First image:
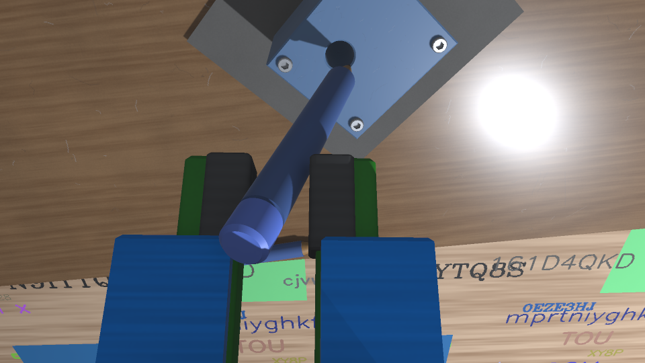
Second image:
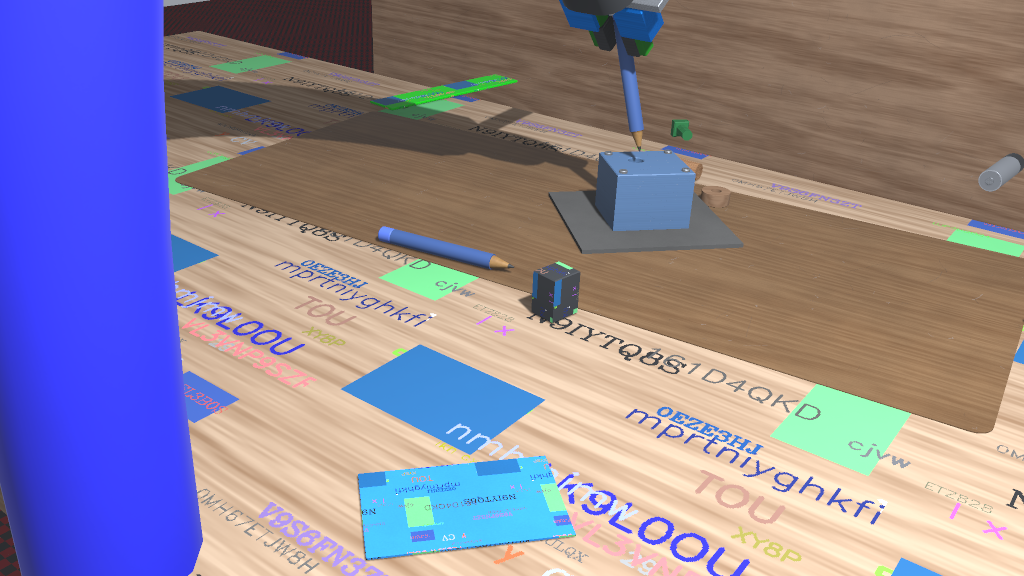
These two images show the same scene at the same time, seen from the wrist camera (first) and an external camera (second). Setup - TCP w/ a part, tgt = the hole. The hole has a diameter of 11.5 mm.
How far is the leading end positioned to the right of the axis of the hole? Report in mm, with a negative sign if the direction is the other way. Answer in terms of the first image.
3
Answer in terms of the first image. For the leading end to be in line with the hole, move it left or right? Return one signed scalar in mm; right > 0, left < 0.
-3
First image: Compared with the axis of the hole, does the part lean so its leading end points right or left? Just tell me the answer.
Right
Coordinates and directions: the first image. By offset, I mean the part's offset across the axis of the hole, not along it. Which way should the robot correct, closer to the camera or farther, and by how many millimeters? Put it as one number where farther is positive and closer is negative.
-2 mm
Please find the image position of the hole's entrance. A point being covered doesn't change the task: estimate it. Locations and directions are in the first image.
(339,55)
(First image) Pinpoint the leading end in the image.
(349,65)
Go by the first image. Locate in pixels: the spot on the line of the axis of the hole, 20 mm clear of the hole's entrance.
(342,73)
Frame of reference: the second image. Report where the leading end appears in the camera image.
(639,151)
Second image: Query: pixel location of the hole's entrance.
(635,159)
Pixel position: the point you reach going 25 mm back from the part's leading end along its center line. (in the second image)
(634,117)
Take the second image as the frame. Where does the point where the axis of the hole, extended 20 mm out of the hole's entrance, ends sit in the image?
(638,133)
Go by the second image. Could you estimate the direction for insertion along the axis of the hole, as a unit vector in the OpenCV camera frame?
[-0.03, 0.89, 0.45]
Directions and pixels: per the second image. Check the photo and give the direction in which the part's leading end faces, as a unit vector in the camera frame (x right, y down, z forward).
[0.18, 0.94, 0.30]
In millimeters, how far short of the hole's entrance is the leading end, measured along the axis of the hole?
7 mm
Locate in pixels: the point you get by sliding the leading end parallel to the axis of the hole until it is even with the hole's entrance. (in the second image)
(638,161)
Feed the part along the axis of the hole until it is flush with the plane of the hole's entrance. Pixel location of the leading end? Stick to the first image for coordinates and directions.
(348,59)
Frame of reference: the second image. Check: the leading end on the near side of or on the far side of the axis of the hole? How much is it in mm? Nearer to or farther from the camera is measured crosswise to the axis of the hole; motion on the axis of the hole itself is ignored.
Near side, 3 mm
